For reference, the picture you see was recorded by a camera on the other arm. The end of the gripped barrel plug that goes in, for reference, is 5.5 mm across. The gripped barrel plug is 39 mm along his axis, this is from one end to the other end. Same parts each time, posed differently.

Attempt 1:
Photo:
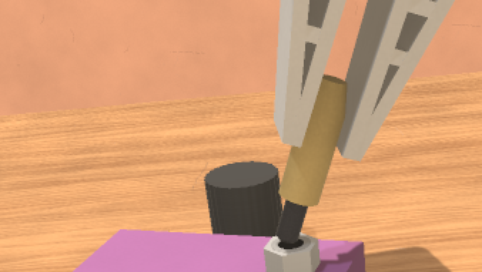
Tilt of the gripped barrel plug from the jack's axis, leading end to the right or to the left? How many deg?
21° left
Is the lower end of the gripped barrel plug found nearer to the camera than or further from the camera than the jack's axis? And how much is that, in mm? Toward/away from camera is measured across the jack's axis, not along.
1 mm further
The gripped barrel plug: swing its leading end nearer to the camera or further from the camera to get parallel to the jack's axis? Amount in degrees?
1° further
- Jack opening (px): [290, 243]

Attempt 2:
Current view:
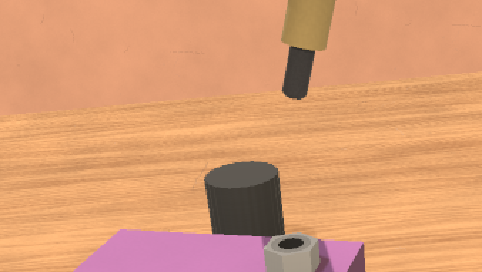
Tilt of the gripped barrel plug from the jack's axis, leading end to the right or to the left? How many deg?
16° left
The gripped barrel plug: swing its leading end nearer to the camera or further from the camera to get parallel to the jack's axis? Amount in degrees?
2° further
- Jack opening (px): [290, 243]

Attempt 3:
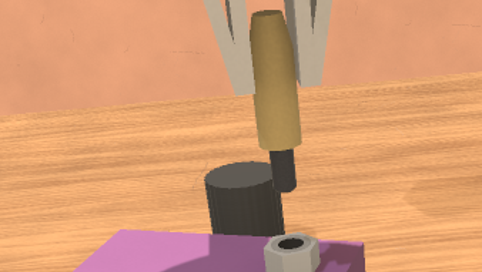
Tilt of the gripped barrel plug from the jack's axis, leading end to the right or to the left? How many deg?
0°
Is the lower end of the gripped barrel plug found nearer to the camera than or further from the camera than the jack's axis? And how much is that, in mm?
0 mm
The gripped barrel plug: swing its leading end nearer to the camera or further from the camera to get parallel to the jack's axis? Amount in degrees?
0°
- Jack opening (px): [290, 243]

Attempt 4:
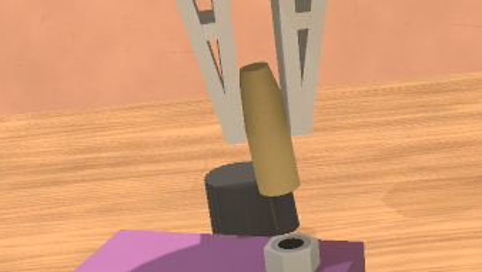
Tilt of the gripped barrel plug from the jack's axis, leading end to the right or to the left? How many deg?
6° right
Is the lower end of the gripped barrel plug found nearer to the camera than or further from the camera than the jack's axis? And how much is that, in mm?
1 mm further
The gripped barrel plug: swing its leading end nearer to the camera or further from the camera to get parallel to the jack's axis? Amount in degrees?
2° nearer
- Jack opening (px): [290, 243]

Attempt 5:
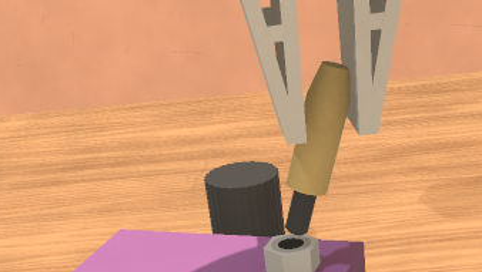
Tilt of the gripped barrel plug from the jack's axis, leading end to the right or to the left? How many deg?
18° left
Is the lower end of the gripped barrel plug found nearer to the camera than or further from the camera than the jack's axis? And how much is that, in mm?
1 mm nearer
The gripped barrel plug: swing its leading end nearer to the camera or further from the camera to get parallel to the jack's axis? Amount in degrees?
3° further
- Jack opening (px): [290, 243]

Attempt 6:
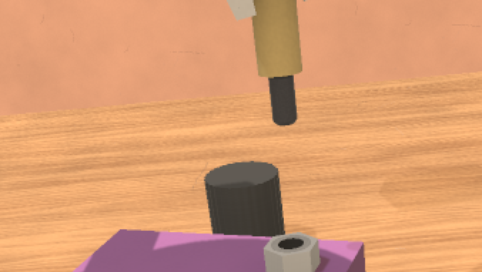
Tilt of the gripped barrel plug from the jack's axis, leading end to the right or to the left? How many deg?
0°
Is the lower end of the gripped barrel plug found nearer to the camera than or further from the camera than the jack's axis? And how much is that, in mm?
2 mm further
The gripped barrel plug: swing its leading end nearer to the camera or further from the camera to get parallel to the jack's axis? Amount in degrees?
4° further
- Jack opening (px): [290, 243]

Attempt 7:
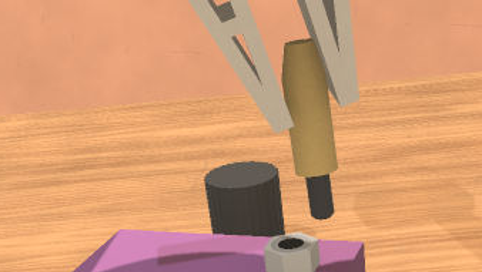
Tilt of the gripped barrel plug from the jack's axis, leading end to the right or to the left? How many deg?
3° right
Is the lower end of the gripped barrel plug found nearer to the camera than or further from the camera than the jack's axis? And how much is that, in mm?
3 mm nearer
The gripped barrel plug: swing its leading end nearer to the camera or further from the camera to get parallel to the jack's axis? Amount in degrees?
5° further
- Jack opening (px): [290, 243]

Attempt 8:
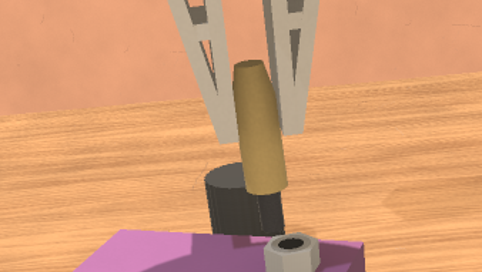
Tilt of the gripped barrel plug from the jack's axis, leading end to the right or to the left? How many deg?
2° right
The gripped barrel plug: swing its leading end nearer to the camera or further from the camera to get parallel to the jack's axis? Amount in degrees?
0°
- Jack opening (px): [290, 243]
